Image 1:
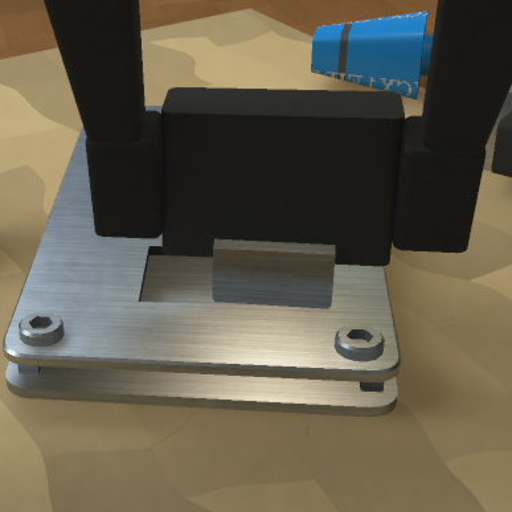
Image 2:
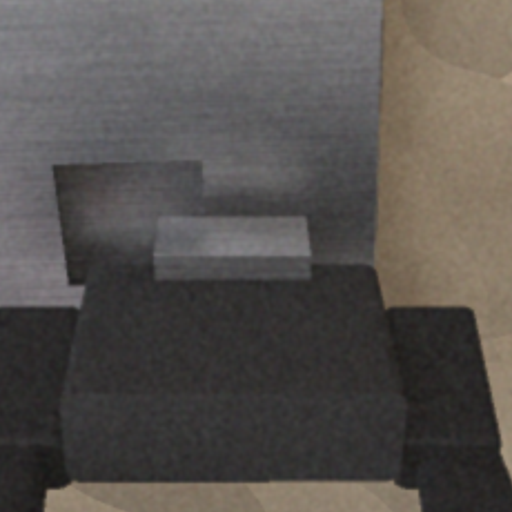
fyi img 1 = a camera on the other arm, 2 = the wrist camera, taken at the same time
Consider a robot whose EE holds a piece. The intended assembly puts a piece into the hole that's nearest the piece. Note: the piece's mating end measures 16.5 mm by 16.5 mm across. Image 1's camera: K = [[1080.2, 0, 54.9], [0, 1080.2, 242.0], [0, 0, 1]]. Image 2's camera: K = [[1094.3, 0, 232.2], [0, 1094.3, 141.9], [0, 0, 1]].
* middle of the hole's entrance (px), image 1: (198, 274)
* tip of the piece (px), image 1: (272, 278)
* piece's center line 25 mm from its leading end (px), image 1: (280, 119)
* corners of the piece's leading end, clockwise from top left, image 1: (223, 251), (326, 257), (328, 309), (215, 301)
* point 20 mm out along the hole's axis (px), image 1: (198, 157)
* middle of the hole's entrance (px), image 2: (133, 225)
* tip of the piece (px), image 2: (231, 275)
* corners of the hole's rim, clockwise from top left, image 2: (52, 164), (201, 159), (209, 282), (68, 286)
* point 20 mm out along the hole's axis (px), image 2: (116, 335)
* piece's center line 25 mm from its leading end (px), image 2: (233, 420)
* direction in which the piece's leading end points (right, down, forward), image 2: [-0.01, -0.45, 0.90]
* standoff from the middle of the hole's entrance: 2.9 mm
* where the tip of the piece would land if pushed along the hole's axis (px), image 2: (232, 260)
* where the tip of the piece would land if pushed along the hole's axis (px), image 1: (272, 295)

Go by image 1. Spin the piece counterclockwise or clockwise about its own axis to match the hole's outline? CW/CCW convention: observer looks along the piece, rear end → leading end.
counterclockwise

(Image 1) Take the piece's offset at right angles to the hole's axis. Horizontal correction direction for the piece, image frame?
left

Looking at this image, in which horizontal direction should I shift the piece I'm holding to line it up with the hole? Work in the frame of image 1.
To the left.

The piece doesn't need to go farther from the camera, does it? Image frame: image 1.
Yes, it does.

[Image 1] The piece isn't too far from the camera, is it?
No, it isn't.

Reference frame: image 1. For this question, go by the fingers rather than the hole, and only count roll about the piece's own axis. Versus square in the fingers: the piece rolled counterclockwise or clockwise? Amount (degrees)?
0°

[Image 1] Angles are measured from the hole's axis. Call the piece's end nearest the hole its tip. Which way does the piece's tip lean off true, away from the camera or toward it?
Toward

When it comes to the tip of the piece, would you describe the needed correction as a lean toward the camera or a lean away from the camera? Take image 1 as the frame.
Away

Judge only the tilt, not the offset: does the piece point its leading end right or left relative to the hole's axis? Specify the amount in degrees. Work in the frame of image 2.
0°
